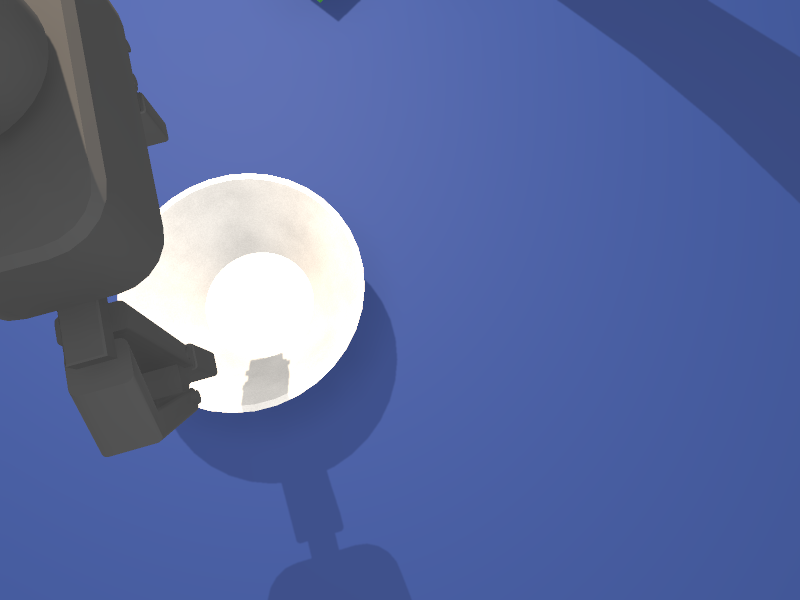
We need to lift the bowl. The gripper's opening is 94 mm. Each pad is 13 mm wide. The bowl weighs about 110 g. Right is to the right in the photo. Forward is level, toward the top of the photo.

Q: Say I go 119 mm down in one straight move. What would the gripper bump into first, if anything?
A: The bowl
